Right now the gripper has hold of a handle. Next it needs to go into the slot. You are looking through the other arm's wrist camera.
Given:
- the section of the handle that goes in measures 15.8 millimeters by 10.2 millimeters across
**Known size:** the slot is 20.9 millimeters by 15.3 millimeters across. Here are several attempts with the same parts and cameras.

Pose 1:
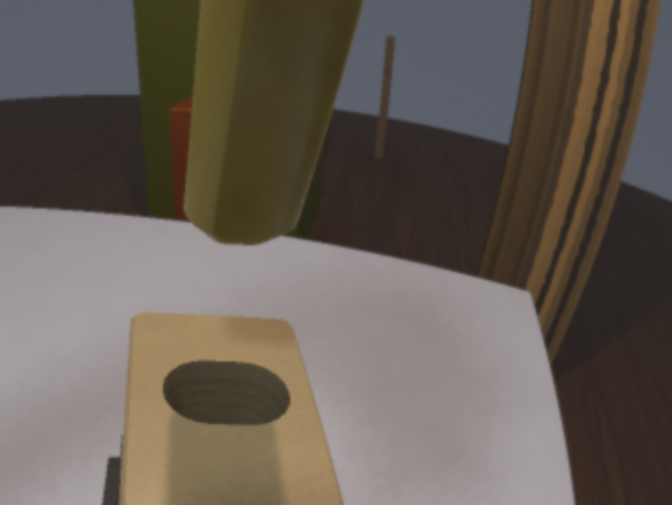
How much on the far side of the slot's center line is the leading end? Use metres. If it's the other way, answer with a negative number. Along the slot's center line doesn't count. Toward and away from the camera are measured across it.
0.0055
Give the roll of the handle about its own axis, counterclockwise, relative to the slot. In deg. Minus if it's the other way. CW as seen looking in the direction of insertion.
2.4

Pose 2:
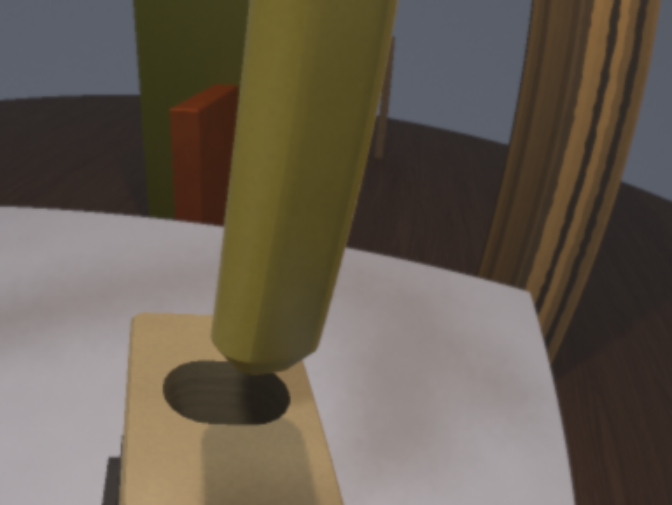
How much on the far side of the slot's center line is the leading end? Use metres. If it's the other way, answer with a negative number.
-0.0040
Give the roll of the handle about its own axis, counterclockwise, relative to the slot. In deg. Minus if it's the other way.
14.8

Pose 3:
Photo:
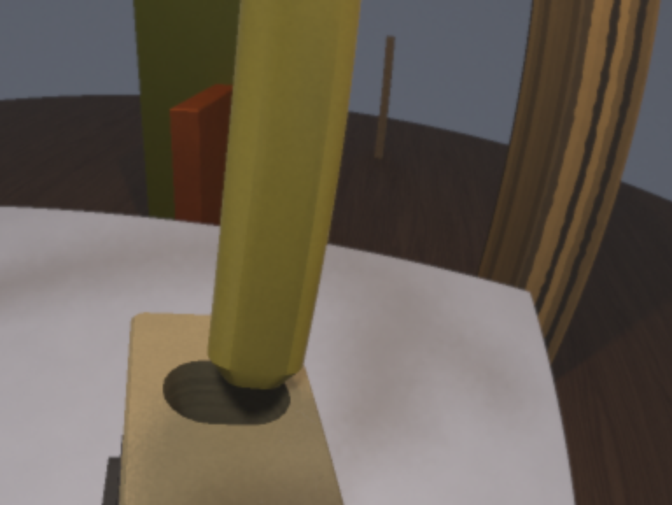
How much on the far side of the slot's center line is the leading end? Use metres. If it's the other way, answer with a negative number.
0.0035
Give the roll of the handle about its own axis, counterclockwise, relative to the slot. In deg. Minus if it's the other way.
-5.0

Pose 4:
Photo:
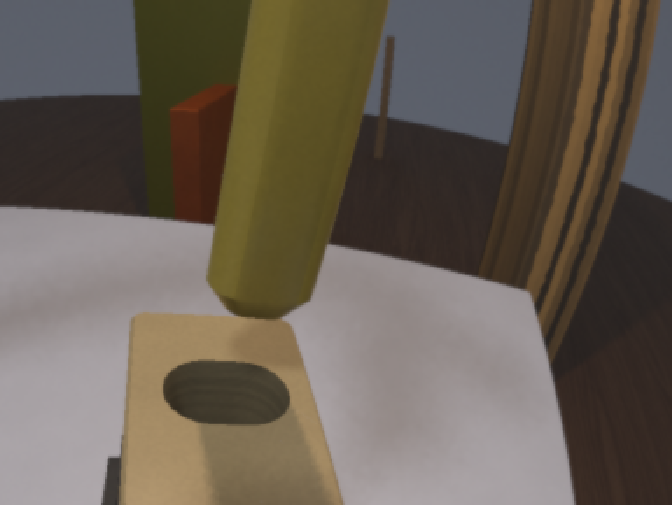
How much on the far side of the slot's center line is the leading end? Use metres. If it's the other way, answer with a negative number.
0.0029
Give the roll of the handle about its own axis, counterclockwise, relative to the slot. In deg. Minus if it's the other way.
1.0

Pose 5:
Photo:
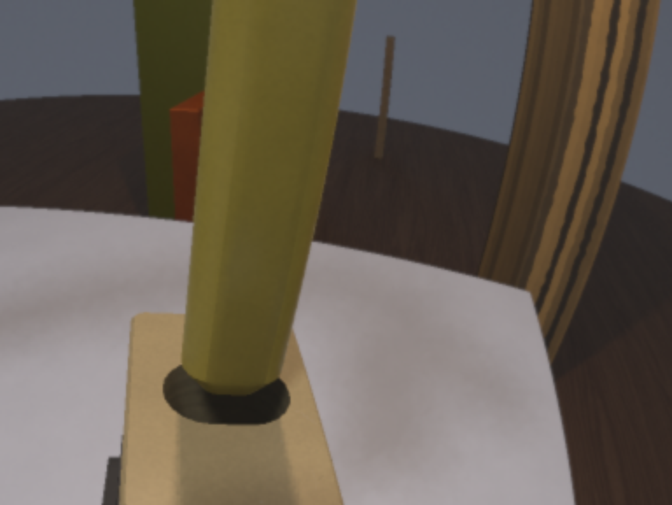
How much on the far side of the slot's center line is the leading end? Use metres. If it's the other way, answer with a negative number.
0.0000
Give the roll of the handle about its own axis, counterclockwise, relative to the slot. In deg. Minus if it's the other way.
0.0

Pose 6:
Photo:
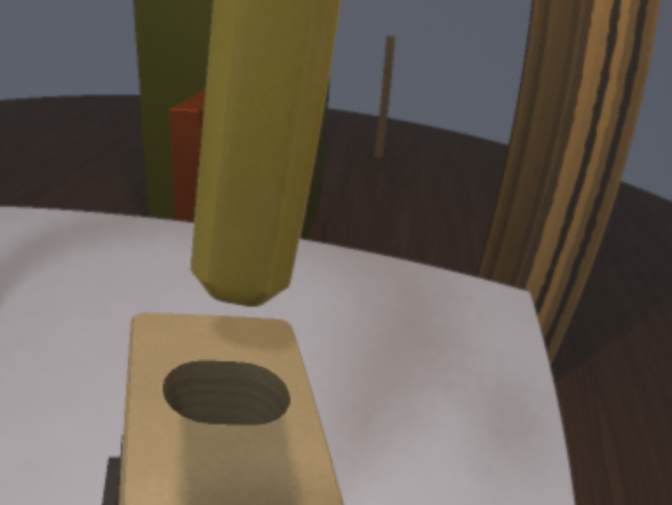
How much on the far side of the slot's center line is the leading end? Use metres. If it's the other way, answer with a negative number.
0.0087
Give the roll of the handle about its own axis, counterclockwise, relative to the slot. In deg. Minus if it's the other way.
-13.5

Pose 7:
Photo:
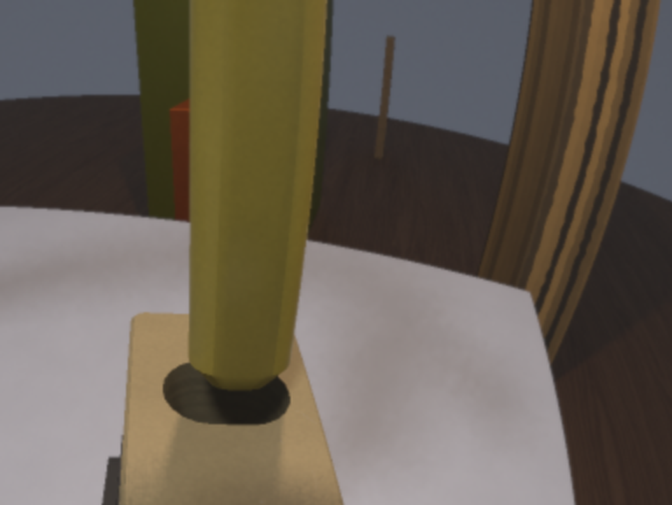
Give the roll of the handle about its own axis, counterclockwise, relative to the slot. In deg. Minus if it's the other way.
-1.1
